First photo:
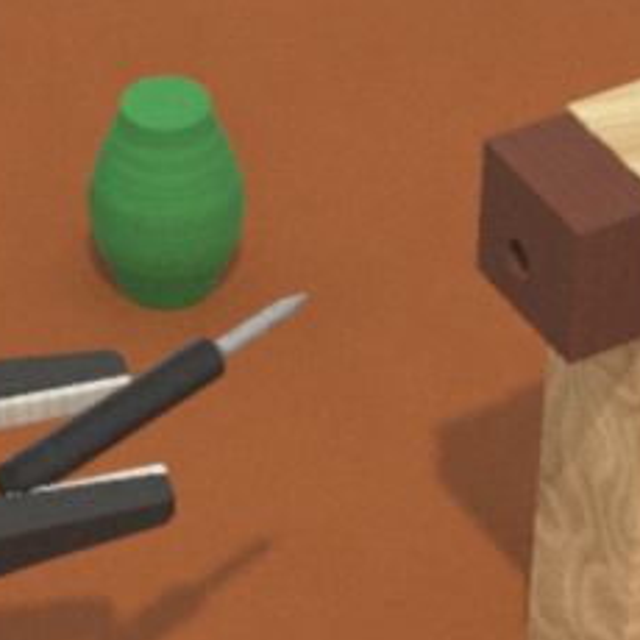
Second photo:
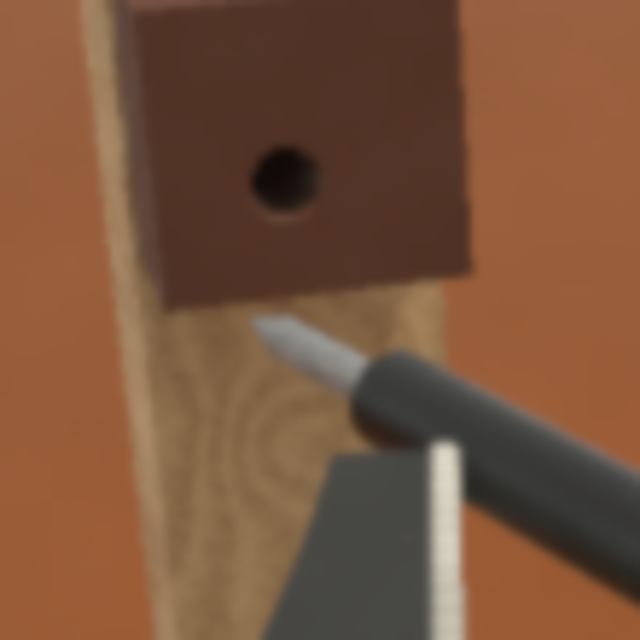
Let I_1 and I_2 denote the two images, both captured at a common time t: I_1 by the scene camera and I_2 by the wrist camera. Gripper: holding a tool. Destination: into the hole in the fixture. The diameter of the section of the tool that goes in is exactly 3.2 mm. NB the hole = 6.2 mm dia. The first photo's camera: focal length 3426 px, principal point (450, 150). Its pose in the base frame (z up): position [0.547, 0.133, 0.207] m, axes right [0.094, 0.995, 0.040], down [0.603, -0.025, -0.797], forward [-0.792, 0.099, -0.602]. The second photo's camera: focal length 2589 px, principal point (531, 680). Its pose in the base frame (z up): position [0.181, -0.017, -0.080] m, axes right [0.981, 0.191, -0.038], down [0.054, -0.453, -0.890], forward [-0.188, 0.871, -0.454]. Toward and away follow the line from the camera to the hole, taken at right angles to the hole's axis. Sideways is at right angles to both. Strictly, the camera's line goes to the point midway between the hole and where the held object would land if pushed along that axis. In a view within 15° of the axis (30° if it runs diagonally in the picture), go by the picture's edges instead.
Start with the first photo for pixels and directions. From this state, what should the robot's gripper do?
Swing the tool's tail end 11° toward the top of the picture and 13° further from the camera, pivoting on its tip. Move the tool 5.7 mm toward the bottom of the picture and 6.5 mm nearer to the camera. Then push it straight in.
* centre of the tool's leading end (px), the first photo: (306, 295)
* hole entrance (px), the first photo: (517, 257)
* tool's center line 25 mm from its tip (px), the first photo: (195, 366)
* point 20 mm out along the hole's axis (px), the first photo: (412, 295)
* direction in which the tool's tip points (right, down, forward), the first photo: [0.67, -0.42, 0.62]
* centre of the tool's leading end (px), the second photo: (254, 321)
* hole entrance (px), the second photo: (285, 183)
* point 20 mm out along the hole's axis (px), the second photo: (328, 247)
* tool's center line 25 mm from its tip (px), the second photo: (414, 412)
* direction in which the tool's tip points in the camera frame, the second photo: [-0.53, -0.36, 0.77]
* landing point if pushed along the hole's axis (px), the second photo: (189, 199)
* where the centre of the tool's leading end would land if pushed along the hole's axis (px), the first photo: (488, 230)
